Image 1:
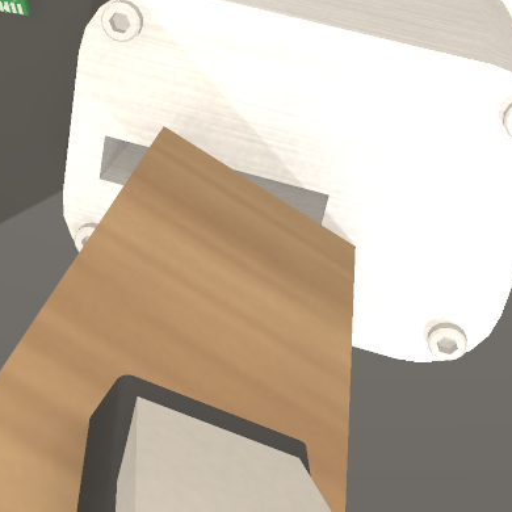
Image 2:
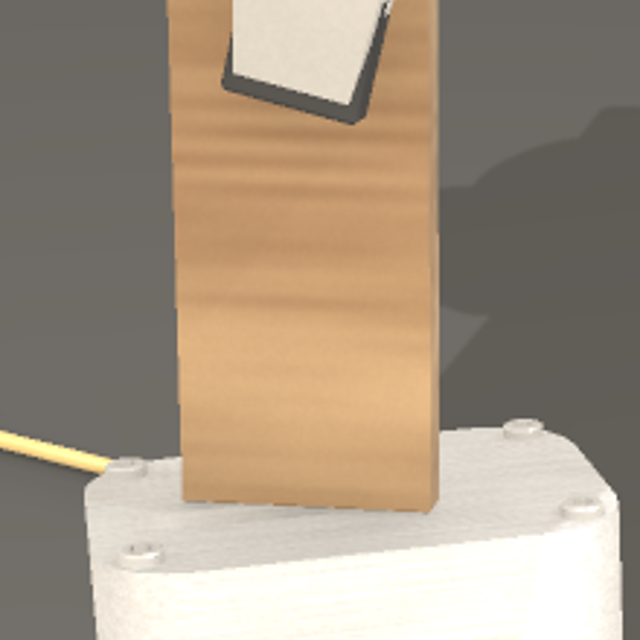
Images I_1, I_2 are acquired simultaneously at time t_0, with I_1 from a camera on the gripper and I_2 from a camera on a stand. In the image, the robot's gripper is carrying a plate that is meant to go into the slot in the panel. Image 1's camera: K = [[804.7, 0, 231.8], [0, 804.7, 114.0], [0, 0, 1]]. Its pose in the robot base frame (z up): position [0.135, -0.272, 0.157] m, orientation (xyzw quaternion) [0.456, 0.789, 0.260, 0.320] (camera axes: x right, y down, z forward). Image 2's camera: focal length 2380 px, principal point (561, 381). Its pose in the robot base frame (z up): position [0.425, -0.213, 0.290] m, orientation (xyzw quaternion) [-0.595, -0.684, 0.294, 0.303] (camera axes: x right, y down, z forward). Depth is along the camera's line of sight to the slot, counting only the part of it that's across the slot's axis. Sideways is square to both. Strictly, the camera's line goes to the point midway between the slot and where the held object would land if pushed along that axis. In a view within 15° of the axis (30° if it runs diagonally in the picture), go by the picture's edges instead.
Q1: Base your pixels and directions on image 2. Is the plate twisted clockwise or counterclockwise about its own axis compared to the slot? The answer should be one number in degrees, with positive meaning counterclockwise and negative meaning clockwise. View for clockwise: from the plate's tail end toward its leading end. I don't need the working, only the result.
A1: -21
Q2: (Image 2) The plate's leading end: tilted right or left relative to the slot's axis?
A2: left
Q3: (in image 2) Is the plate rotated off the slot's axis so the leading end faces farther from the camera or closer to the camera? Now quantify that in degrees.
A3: 1° closer
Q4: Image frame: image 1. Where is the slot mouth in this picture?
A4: (210, 186)
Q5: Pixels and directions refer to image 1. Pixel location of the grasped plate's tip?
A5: (249, 201)
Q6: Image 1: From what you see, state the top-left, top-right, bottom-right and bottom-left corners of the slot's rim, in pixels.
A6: (104, 135), (329, 195), (317, 238), (99, 178)
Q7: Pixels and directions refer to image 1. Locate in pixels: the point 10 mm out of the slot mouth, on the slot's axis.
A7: (191, 221)
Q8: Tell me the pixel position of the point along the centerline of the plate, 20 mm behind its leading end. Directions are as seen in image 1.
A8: (224, 281)
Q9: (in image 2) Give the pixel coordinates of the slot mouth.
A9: (264, 511)
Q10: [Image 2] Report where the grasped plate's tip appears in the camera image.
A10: (311, 500)
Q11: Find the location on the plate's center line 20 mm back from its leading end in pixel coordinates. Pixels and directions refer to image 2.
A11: (308, 337)
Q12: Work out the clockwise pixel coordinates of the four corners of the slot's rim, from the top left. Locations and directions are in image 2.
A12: (129, 516), (389, 489), (398, 506), (133, 534)
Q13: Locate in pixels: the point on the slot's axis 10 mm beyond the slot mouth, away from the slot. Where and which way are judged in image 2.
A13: (258, 431)
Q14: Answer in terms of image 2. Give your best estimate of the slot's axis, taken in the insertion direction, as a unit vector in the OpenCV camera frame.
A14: [0.03, 0.96, 0.27]
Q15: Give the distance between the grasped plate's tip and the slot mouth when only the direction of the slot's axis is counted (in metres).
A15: 0.001
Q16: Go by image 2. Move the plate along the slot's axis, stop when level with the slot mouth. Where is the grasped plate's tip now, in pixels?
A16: (311, 507)
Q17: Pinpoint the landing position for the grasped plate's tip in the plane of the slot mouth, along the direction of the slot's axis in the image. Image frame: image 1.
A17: (250, 198)
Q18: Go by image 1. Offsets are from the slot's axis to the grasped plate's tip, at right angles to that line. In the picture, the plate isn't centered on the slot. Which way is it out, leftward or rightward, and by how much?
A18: Rightward, 6 mm
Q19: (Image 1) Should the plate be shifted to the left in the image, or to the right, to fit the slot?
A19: It should be shifted to the left.
